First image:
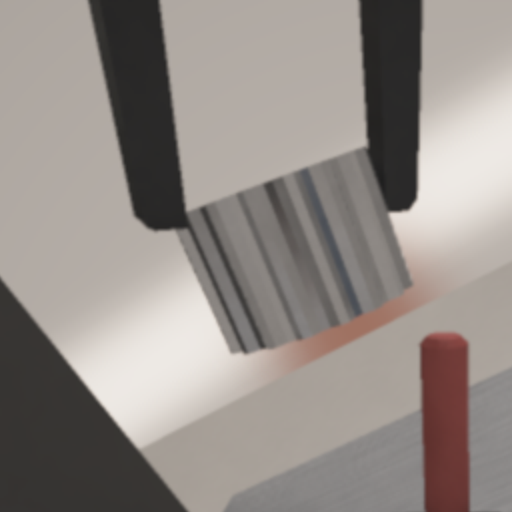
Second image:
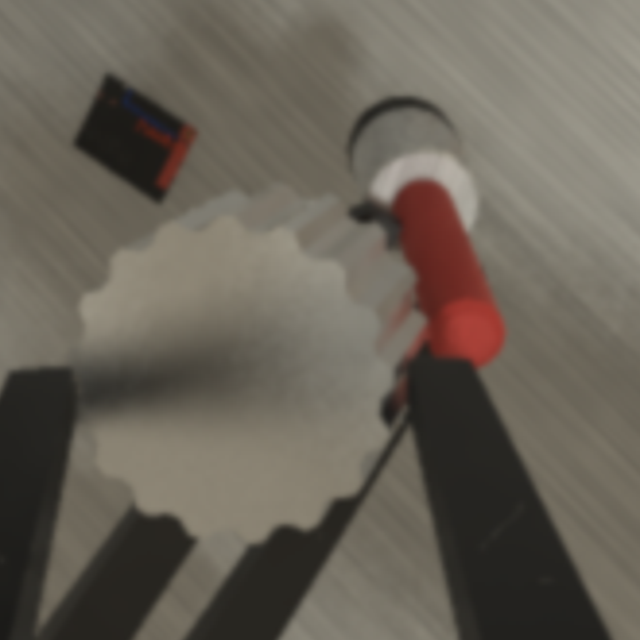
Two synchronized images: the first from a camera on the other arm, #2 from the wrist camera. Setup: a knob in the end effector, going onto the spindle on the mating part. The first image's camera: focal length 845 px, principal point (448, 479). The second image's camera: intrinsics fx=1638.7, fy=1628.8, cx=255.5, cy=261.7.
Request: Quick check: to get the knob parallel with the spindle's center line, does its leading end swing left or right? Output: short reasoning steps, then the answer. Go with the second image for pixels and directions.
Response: Leading end at (280, 331)
20 mm back along its center line: (228, 380)
If it were straight, that would be at (286, 417)
The difference has a component of 48.7 px left
At about 11.06 px/mm, that's 48.7 / 11.06 = 4.4 mm
Its back end leans asin(4.4 / 20) = 13° that way, so its leading end points right
So: Left
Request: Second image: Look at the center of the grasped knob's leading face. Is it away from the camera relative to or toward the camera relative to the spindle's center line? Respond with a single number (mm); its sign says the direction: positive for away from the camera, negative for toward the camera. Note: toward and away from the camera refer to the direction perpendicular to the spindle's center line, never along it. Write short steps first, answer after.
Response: The second image: leading end at (280, 331), spindle at (468, 339)
The first image: leading end at (322, 315), spindle at (443, 335)
Let g be the gap along the axis, d the offset away from the second image's camera, and s the offset to the right in the second image
s ≈ -18.8 mm
In the second image it looks -6.8 mm out along the axis: 0.41 g + 0.9 d + 0.12 s = -6.8
In the first image it looks 3.4 mm out along the axis: 0.97 g - 0.17 d + 0.16 s = 3.4
Solving: g = 5.3 mm, d = -7.5 mm
So: -7.5
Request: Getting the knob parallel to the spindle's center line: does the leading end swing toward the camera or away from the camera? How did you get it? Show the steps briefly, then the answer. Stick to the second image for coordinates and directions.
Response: Leading end at (280, 331)
20 mm back along its center line: (228, 380)
If it were straight, that would be at (286, 417)
The difference has a component of 43.2 px toward the camera
At about 10.06 px/mm, that's 43.2 / 10.06 = 4.3 mm
Its back end leans asin(4.3 / 20) = 12° that way, so its leading end points away from the camera
So: Toward
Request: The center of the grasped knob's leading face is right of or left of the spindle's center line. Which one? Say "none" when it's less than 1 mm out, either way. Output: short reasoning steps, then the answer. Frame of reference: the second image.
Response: Leading end at (280, 331), spindle at (468, 339)
Gap along the axis ≈ 5.3 mm
Pushed straight on, it lands at (278, 312)
Its miss has a component of 179.7 px left
Scale that way ≈ 9.53 px/mm
Offset = 179.7 / 9.53 = 18.9 mm
So: Left
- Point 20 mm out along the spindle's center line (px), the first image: (441, 209)
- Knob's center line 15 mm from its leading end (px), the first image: (284, 220)
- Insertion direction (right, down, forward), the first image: [0.02, 0.92, 0.39]
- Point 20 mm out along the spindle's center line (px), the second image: (497, 422)
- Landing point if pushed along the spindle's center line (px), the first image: (324, 349)
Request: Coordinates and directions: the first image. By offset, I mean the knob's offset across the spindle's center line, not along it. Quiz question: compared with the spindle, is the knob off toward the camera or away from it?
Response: Toward it
